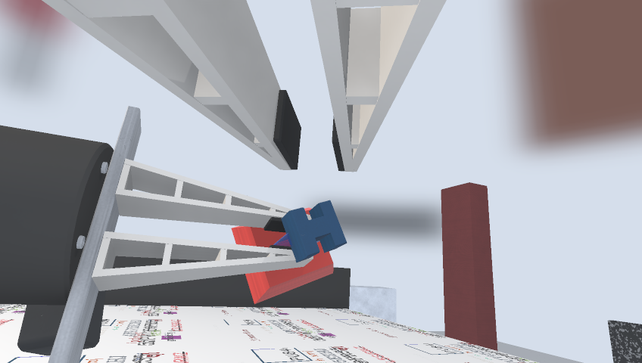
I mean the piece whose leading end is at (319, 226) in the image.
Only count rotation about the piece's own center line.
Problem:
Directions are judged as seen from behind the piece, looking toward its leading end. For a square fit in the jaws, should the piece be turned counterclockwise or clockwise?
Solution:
counterclockwise
